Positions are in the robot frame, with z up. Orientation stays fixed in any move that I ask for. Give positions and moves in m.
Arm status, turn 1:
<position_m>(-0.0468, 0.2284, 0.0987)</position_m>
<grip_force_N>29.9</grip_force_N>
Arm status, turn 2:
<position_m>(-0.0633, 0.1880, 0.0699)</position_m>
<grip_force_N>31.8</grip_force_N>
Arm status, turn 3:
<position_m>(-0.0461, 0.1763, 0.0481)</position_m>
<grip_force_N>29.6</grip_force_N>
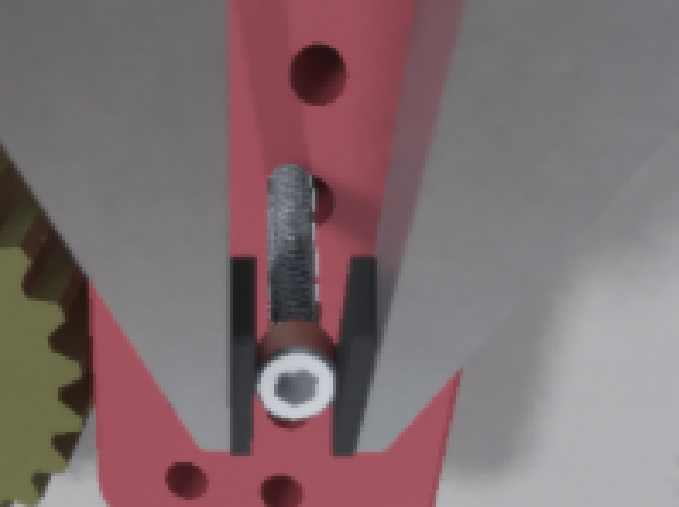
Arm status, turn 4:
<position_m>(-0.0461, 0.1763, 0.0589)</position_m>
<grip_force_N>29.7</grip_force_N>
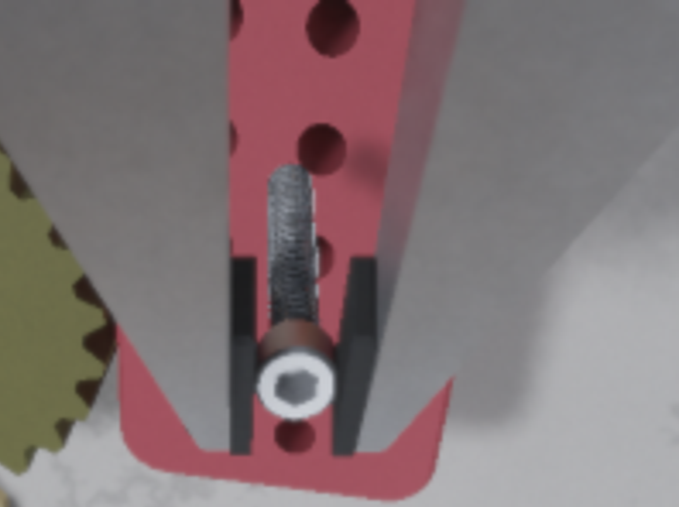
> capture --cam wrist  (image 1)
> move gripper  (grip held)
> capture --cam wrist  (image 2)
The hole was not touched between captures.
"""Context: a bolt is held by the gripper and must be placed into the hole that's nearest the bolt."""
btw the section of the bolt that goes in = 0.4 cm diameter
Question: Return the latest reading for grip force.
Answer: 29.7 N

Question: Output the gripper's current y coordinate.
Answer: 0.1763

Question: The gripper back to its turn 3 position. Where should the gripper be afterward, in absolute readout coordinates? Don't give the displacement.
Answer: (-0.0461, 0.1763, 0.0481)
